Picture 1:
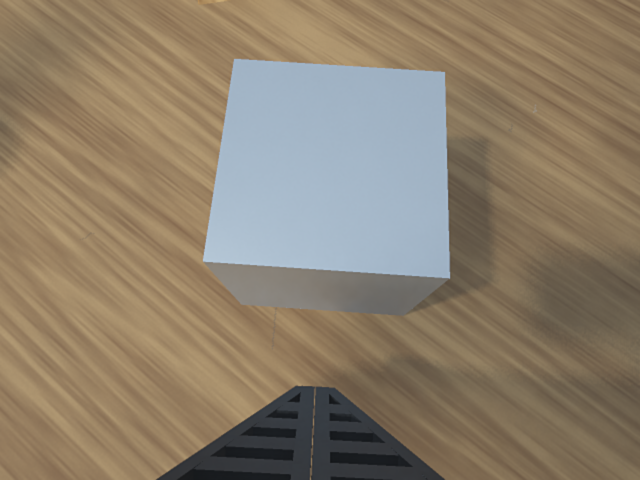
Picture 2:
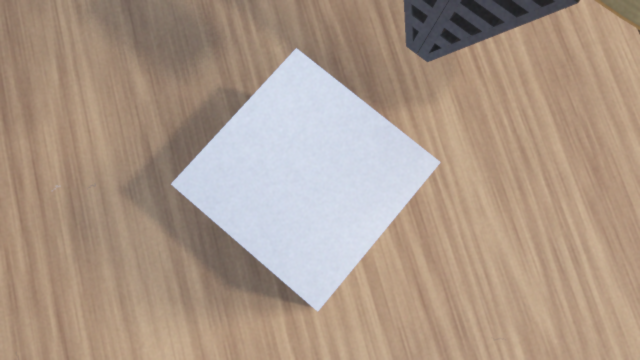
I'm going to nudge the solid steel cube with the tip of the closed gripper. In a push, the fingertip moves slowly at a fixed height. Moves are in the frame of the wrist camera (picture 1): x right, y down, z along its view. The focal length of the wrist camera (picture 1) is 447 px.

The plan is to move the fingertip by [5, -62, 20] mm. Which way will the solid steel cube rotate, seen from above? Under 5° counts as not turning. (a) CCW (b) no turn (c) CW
b

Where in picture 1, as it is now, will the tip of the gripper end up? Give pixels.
[332, 168]

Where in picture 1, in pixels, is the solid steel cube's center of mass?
[329, 203]
